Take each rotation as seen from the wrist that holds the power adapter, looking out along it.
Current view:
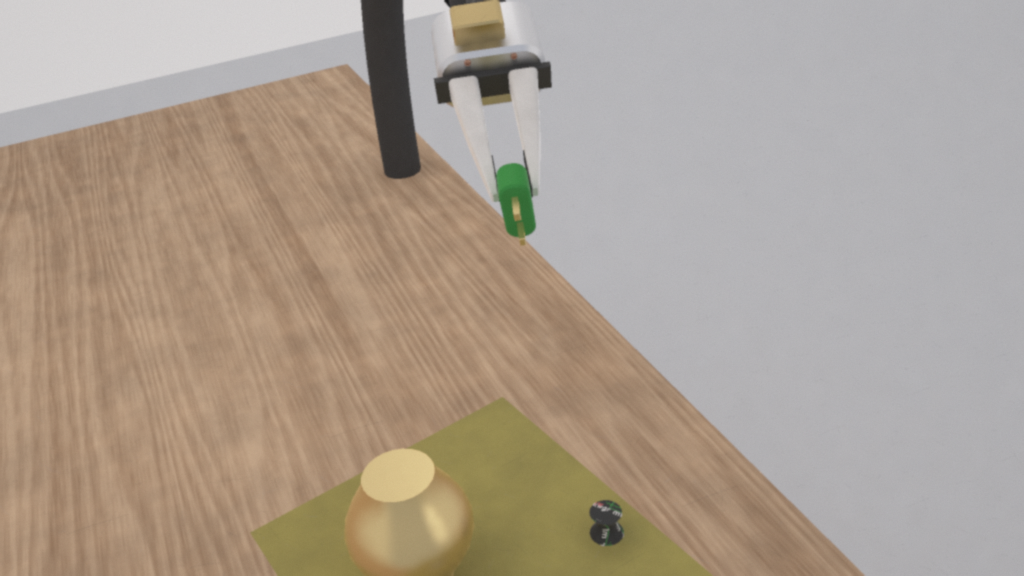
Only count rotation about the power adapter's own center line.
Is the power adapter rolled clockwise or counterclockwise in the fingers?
Clockwise
